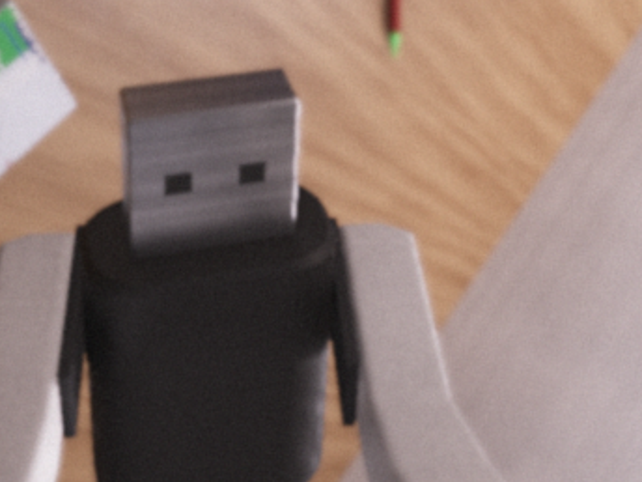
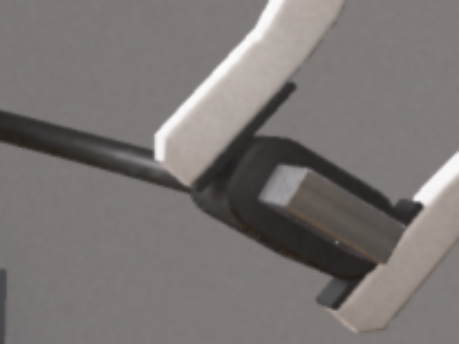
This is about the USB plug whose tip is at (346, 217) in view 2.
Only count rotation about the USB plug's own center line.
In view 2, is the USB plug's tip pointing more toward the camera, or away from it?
toward

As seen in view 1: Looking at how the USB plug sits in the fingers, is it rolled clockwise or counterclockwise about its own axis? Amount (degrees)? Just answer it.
11 deg counterclockwise

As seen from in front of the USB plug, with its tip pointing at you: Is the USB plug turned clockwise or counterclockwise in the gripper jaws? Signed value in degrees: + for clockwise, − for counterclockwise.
-11

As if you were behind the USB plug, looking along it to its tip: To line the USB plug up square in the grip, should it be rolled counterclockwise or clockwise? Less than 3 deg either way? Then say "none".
counterclockwise
